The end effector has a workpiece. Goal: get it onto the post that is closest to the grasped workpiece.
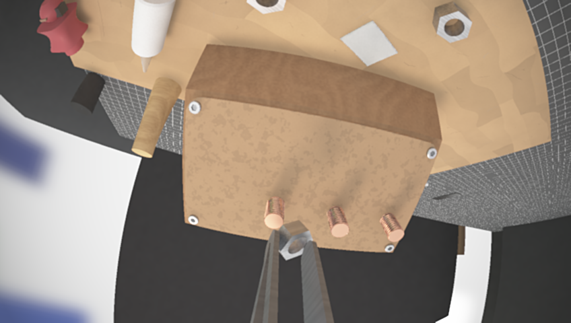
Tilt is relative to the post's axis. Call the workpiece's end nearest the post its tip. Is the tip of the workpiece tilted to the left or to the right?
The tip is tilted to the left.
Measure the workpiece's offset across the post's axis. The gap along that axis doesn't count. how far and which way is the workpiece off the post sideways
7.0 mm right
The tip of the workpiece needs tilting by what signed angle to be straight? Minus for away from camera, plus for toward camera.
-6.1°
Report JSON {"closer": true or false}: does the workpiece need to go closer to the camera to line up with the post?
{"closer": true}
